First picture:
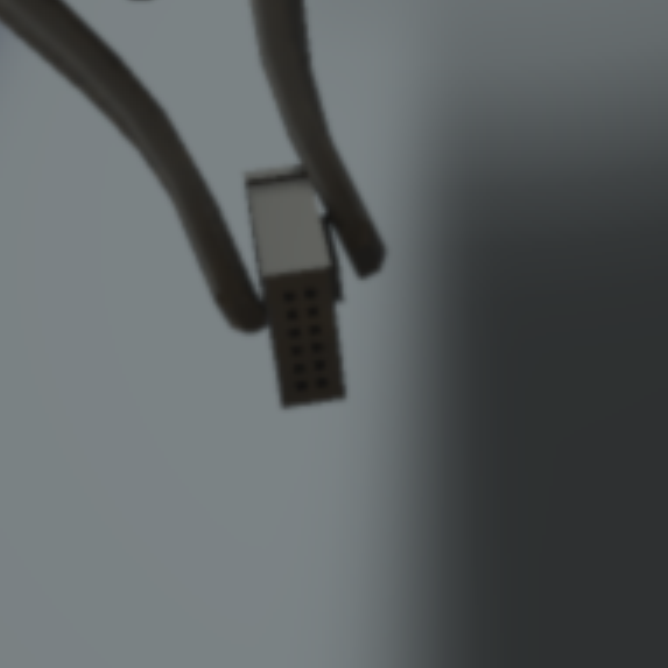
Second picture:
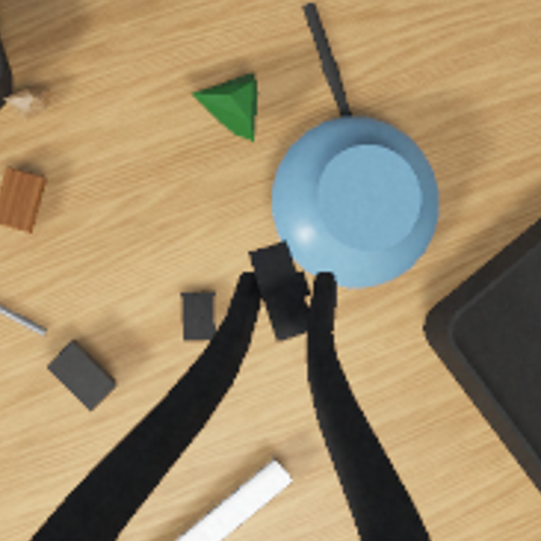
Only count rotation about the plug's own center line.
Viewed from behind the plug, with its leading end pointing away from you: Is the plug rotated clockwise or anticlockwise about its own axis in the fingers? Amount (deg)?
17.6° anticlockwise

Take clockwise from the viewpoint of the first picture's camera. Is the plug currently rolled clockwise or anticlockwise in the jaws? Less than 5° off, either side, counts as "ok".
Clockwise

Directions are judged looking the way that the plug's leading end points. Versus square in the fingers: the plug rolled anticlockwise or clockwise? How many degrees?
17.6° anticlockwise

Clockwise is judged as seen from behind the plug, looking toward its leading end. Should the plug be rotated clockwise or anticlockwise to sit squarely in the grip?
Clockwise
